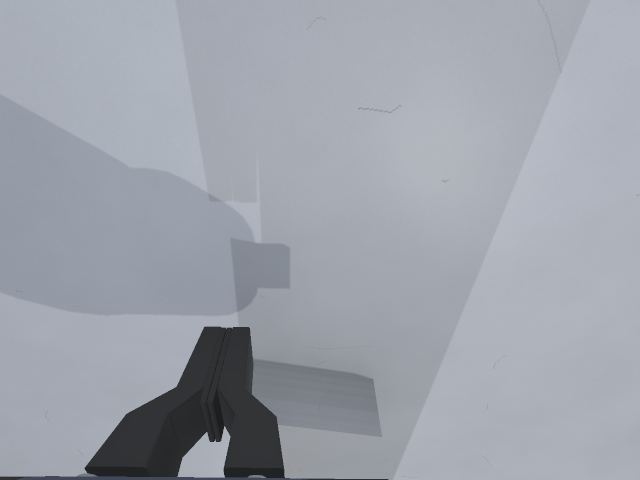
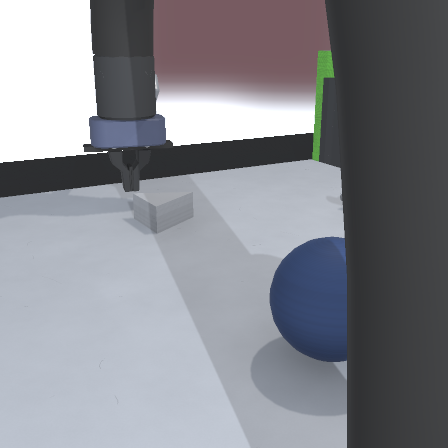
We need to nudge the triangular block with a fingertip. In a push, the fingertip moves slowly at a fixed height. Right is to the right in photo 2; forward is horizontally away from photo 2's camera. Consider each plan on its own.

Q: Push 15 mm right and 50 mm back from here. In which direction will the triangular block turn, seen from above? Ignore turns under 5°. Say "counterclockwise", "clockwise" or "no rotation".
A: counterclockwise

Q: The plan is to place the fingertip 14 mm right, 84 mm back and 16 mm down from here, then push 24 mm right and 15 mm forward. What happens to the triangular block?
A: It slides, and turns counterclockwise by about 30° (seen from above).

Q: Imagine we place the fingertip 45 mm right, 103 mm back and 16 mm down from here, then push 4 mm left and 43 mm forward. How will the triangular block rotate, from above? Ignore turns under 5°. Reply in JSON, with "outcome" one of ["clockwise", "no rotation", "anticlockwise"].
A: {"outcome": "clockwise"}
